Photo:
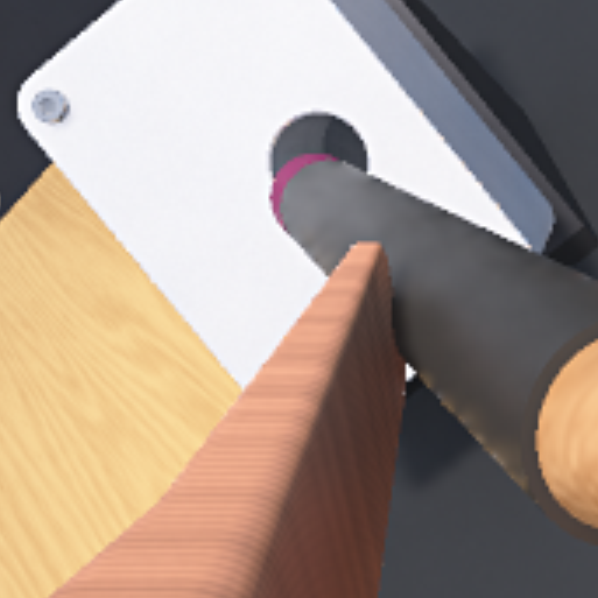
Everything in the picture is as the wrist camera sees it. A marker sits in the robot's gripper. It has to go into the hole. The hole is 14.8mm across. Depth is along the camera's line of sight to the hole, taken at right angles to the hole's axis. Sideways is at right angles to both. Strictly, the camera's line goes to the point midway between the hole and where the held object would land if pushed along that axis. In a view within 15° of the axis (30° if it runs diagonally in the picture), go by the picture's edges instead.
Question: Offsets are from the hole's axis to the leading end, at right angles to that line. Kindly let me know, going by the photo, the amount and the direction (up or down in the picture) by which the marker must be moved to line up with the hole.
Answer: Up, 4.2 mm
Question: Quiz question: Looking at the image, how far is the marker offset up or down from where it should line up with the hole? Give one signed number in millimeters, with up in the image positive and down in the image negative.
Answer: -4.2 mm
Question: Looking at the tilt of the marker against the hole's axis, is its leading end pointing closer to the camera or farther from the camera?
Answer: Farther
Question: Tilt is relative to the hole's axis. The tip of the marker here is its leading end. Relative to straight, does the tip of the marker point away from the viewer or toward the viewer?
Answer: away
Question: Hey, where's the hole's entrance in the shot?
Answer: (318, 163)
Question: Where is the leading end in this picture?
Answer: (313, 196)
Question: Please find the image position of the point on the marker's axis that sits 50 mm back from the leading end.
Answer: (376, 241)
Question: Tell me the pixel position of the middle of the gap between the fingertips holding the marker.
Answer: (517, 309)
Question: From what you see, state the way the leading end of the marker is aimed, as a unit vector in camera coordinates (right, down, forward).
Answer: [-0.33, -0.07, 0.94]
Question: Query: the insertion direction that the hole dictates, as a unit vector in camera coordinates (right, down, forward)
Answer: [0.04, -0.08, 1.00]
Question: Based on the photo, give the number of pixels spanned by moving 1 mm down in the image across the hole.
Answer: 6.7
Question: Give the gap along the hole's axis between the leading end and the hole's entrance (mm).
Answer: 3.5 mm
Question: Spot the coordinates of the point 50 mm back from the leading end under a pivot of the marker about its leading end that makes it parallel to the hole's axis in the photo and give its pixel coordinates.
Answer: (197, 252)
